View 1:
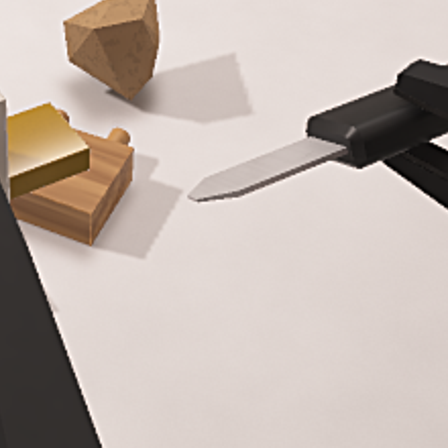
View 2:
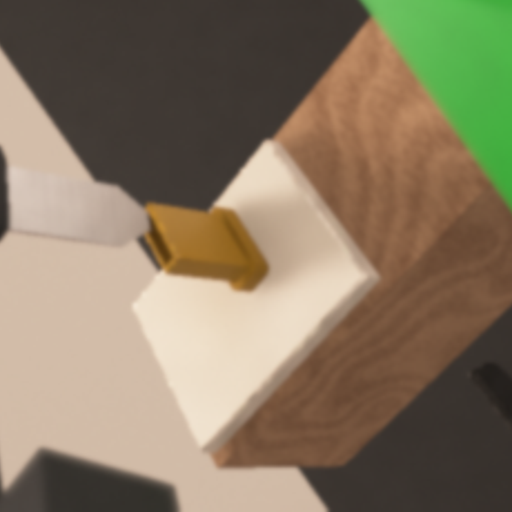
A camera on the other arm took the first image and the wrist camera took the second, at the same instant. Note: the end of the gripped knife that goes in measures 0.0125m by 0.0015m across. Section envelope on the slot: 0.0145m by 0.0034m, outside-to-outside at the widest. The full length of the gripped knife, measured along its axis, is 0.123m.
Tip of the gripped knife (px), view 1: [191, 198]
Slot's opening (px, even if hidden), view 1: [70, 134]
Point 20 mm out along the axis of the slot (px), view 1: [149, 105]
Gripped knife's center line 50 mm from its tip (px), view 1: [369, 128]
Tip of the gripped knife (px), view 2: [147, 221]
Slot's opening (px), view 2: [156, 237]
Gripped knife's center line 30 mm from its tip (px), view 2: [33, 202]
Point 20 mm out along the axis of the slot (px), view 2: [92, 229]
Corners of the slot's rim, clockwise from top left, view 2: [148, 210], [173, 256], [165, 266], [140, 220]
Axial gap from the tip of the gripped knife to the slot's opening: 23.0 mm
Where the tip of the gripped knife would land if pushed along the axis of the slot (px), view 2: [224, 232]
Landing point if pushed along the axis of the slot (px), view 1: [102, 235]
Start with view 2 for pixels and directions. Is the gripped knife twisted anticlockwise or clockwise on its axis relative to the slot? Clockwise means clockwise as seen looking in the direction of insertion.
Clockwise
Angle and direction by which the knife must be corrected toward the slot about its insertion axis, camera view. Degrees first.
26° counterclockwise
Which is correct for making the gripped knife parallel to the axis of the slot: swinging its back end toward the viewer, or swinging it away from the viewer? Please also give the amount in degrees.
0°
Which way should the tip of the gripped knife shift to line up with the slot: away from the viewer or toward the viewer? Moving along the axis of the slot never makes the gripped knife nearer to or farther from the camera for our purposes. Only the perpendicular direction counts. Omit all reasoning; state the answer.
Away
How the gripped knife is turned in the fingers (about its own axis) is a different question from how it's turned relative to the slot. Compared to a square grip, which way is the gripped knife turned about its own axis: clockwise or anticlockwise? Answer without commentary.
Clockwise
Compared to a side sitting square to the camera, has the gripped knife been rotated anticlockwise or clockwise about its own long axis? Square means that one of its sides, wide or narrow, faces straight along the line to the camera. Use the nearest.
Anticlockwise
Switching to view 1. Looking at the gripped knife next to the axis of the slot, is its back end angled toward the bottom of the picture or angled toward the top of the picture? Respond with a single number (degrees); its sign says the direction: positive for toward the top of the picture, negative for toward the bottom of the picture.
0
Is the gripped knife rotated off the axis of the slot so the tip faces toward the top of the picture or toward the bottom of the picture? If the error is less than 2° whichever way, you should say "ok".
ok
